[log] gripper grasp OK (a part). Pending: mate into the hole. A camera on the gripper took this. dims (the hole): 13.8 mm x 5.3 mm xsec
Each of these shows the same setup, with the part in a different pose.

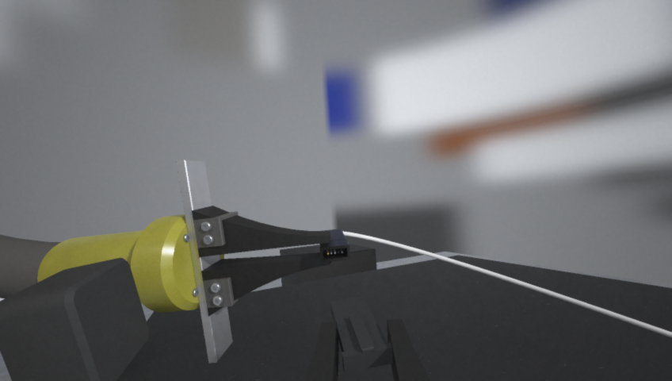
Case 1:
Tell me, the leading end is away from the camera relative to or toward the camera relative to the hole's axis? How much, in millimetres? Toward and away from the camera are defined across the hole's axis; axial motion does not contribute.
5.7 mm away
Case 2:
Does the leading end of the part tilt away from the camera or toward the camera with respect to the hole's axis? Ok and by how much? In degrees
5.0° toward
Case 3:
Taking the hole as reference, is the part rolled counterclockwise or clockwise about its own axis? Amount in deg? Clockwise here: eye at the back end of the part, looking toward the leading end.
0.0°
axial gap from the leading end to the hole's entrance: 47.2 mm

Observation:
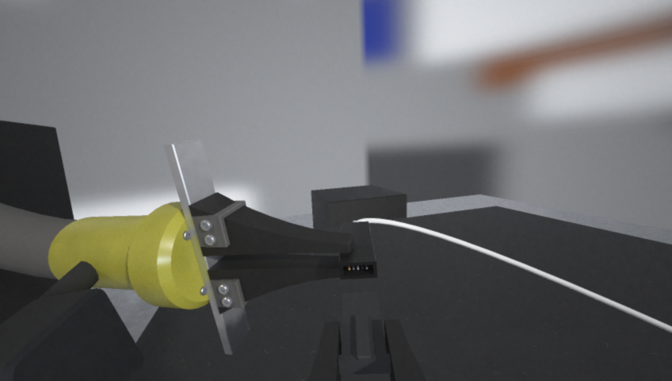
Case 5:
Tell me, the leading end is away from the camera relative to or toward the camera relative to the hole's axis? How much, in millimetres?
0.0 mm
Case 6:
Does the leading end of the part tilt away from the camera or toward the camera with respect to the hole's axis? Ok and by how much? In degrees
0.0°
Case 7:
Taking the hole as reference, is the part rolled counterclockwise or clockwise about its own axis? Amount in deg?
0.0°
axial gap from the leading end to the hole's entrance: 17.6 mm

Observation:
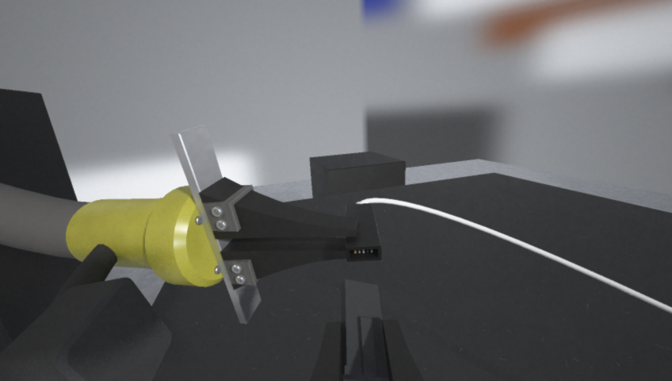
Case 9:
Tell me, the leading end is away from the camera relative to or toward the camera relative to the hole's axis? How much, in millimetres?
8.1 mm toward
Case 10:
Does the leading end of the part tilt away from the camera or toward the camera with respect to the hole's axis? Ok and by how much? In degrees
17.2° toward
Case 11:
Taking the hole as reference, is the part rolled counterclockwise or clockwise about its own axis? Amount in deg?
23.5° clockwise
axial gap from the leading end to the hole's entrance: 28.3 mm

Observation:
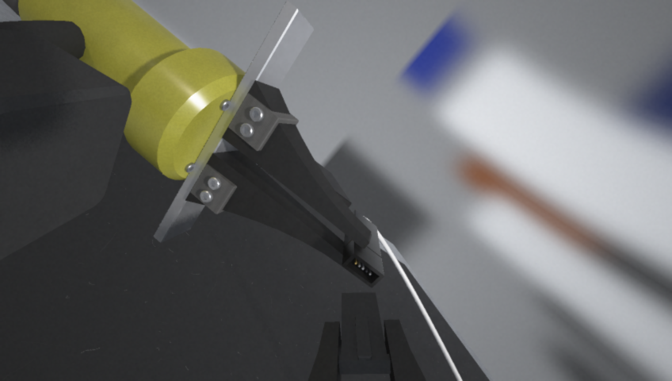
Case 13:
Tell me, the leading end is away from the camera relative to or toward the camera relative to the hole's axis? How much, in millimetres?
4.0 mm away
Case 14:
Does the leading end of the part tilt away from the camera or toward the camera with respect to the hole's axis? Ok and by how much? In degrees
2.6° away
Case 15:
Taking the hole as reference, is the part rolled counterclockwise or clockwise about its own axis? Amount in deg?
40.8° counterclockwise
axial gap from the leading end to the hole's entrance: 10.9 mm

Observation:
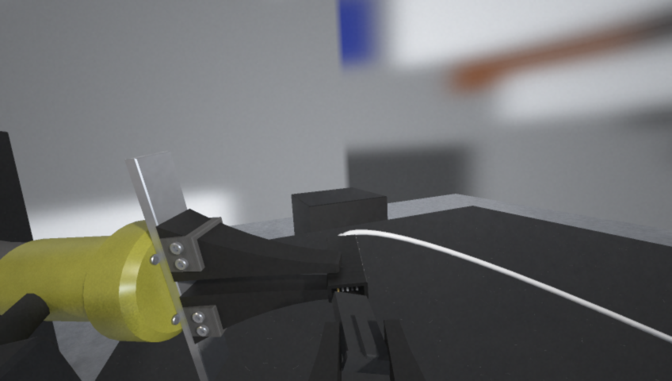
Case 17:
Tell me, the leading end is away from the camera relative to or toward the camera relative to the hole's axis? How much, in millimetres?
3.2 mm toward
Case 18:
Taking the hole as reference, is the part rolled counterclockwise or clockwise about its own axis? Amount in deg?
20.7° clockwise
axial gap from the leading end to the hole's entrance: 7.4 mm

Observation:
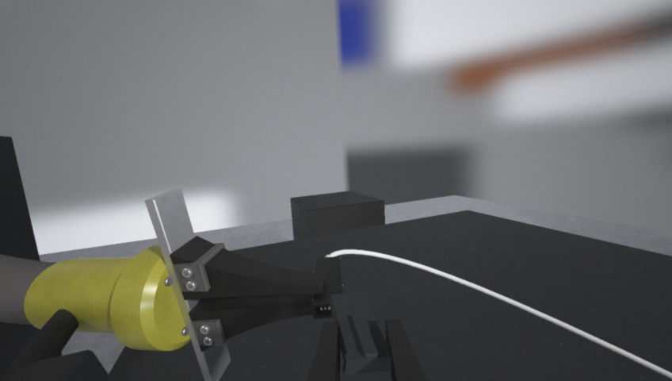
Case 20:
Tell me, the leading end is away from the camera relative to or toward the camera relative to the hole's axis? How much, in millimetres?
26.6 mm toward
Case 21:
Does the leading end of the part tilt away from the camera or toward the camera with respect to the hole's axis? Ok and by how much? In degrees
0.7° away
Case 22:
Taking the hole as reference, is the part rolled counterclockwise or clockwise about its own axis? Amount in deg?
11.3° clockwise
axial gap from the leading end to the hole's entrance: 25.3 mm

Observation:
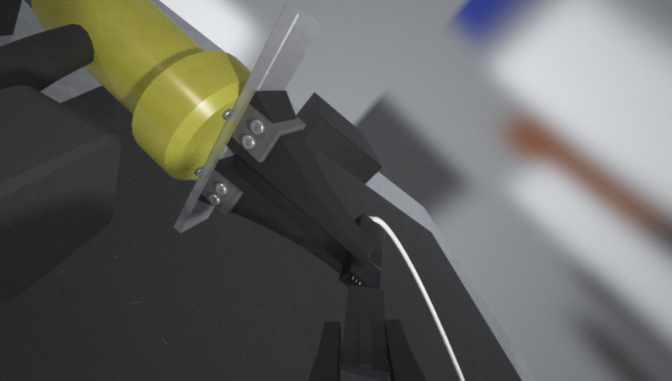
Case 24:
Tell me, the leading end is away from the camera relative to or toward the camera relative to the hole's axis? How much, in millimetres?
8.6 mm toward
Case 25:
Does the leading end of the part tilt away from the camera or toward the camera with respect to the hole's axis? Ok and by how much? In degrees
0.8° away
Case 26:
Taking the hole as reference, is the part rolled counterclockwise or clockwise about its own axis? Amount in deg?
34.0° counterclockwise
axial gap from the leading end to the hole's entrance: 9.0 mm

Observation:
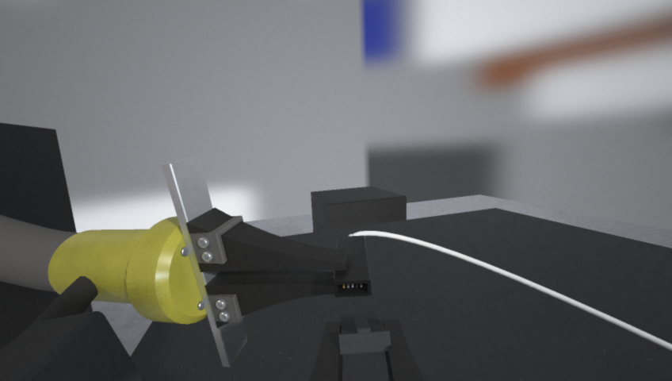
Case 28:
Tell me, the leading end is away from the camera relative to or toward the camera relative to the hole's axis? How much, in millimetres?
0.4 mm toward
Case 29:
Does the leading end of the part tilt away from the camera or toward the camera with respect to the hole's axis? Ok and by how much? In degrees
30.8° away
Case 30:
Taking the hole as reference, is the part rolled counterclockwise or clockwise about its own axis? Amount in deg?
0.1° clockwise
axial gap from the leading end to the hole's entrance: 19.0 mm
